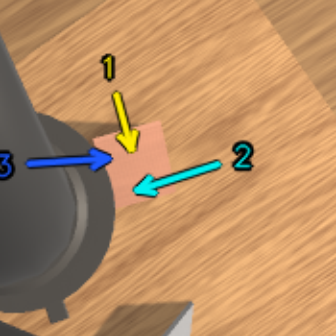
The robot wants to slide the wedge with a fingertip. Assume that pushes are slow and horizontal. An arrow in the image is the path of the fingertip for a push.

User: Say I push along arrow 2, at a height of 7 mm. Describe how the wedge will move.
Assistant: It slides, and turns clockwise by about 45° (seen from above).
